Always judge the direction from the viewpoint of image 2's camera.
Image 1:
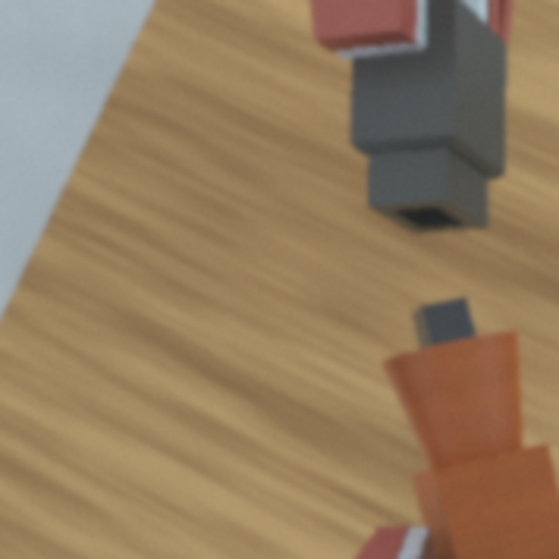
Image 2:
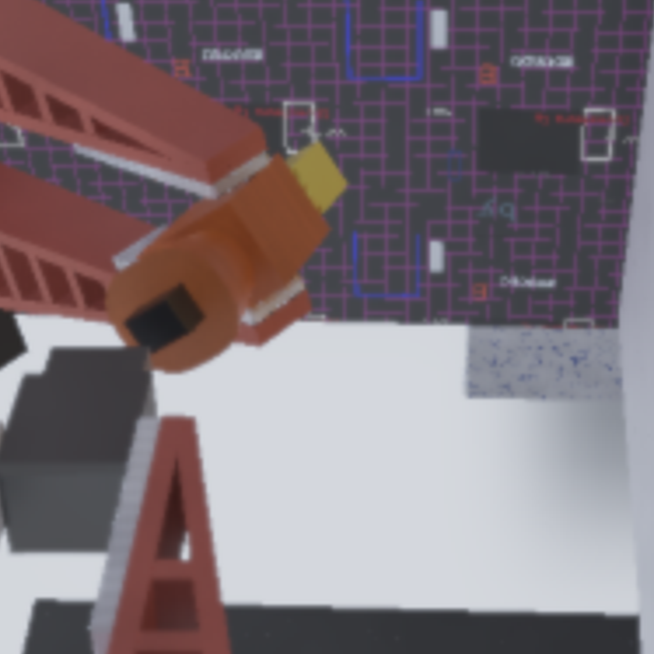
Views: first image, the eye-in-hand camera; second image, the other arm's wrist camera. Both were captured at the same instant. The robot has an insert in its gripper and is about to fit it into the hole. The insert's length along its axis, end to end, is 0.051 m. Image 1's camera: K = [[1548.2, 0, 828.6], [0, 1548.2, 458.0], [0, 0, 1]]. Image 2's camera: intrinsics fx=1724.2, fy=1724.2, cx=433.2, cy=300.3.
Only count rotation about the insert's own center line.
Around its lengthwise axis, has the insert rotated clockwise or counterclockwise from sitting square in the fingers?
Counterclockwise
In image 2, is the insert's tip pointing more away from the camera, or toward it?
Toward
